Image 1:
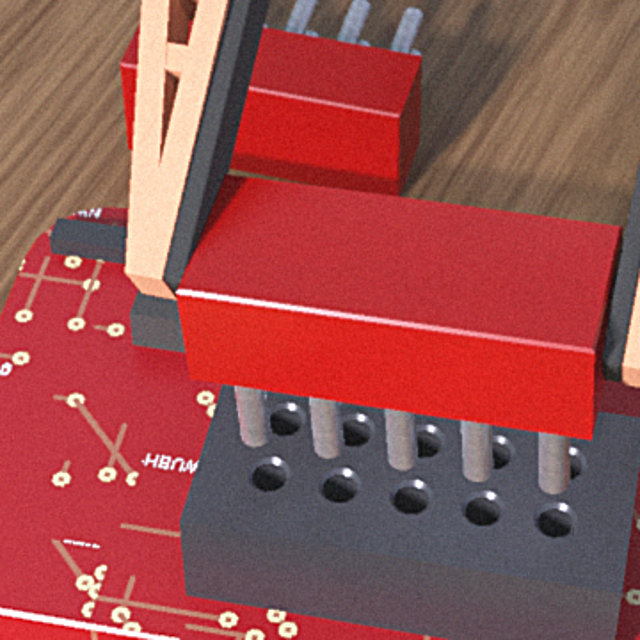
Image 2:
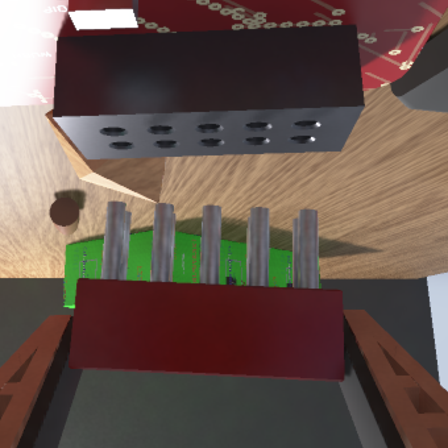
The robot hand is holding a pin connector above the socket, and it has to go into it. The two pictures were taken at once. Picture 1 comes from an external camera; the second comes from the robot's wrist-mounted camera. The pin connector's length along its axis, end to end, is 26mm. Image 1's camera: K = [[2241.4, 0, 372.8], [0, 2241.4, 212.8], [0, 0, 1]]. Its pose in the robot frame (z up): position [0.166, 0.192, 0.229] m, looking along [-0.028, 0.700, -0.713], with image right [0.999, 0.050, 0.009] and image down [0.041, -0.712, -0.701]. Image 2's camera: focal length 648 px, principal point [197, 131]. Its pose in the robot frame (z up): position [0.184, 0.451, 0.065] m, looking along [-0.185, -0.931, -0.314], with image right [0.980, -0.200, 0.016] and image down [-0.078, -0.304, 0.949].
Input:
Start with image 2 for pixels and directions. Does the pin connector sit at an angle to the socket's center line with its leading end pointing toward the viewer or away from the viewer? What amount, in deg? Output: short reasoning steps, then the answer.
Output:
If it were straight, the pin connector would be seen about 79° from end-on
It's seen about 79° from end-on
Its tail end leans 79 - 79 = 0°
Answer: 0°
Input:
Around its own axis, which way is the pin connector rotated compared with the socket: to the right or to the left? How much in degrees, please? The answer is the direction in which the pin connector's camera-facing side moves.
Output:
3° right
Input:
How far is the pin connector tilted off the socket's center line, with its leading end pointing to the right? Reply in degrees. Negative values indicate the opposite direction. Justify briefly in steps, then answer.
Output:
Leading end at [211, 211]
20 mm back along its center line: [207, 332]
If it were straight, that would be at [214, 332]
The difference has a component of 7.5 px to the left
At about 6.12 px/mm, that's 7.5 / 6.12 = 1.2 mm
Its tail end leans asin(1.2 / 20) = 3° that way, so its leading end points to the right
Answer: 3
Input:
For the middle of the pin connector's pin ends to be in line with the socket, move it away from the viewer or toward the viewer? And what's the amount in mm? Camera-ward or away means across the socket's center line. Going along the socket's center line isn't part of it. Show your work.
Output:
Image 2: leading end at [211, 211], socket at [210, 135]
Image 1: leading end at [411, 429], socket at [417, 468]
Let g be the gap along the axis, d the offset away from image 2's camera, and s the offset to the right in image 2
s ≈ 0.0 mm
In image 2 it looks 13.1 mm out along the axis: 0.95 g + 0.31 d = 13.1
In image 1 it looks 4.1 mm out along the axis: 0.62 g - 0.77 d - 0.14 s = 4.1
Solving: g = 12.3 mm, d = 4.6 mm
Answer: 4.6 mm toward
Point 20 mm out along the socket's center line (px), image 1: [422, 350]
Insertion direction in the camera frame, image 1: [-0.01, 0.70, 0.71]
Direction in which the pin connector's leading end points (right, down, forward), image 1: [0.05, 0.71, 0.70]
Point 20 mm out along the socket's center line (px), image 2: [212, 252]
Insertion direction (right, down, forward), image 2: [-0.02, -0.95, 0.31]
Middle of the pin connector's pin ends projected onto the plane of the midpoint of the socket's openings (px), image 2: [210, 143]
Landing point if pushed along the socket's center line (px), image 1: [409, 500]
